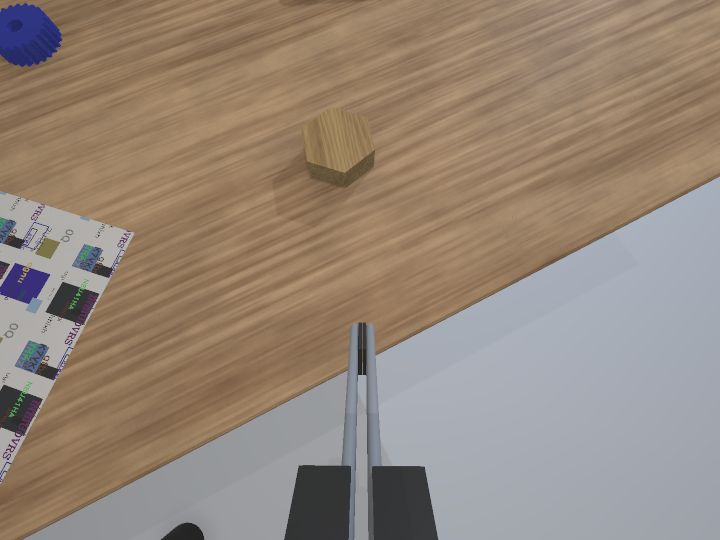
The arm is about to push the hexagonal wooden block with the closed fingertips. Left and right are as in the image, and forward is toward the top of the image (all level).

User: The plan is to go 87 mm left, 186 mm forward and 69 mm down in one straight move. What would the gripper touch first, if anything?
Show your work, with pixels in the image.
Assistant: Path of the gripper's tip: (362, 335) to (257, 117)
Height above the table: 89 mm to 20 mm
Nothing is in the way.
Answer: Nothing
